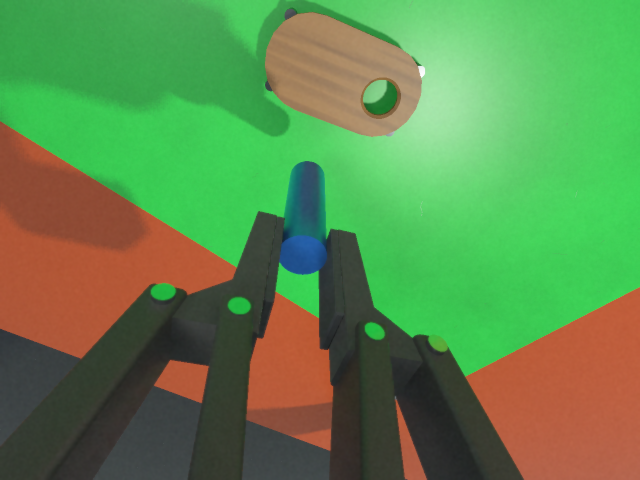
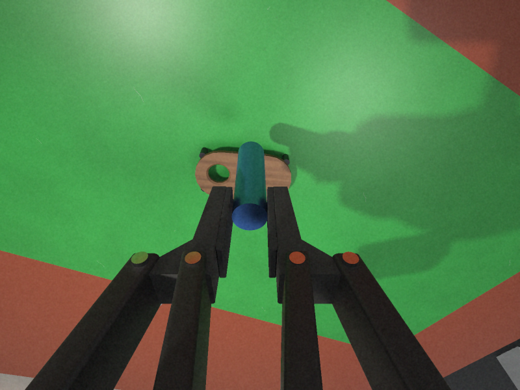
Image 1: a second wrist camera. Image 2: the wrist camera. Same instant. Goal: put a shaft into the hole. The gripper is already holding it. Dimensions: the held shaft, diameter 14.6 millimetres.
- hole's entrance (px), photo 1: [380, 98]
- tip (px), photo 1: [307, 177]
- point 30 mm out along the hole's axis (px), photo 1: [392, 119]
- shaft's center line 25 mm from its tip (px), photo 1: [305, 206]
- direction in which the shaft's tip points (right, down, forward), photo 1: [0.01, -0.56, 0.83]
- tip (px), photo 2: [251, 153]
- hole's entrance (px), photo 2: [218, 174]
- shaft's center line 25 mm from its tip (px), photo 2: [250, 177]
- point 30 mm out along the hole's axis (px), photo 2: [212, 199]
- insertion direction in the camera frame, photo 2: [0.00, -0.59, 0.81]
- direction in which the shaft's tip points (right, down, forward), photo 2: [-0.01, -0.60, 0.80]
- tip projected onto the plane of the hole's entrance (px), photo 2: [252, 132]
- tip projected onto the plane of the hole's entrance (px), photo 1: [308, 150]

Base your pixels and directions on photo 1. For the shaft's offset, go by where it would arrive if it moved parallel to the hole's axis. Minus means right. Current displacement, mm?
37.3 mm

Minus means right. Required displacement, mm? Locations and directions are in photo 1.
-37.3 mm

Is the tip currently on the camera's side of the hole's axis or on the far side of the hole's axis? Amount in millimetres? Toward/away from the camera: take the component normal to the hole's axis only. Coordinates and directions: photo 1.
16.4 mm to the far side

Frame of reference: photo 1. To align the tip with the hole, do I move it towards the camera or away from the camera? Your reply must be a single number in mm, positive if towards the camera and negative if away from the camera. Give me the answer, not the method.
16.4

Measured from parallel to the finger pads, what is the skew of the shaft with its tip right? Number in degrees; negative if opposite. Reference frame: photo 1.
1

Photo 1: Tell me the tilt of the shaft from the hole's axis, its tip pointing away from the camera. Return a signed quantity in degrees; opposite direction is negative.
1
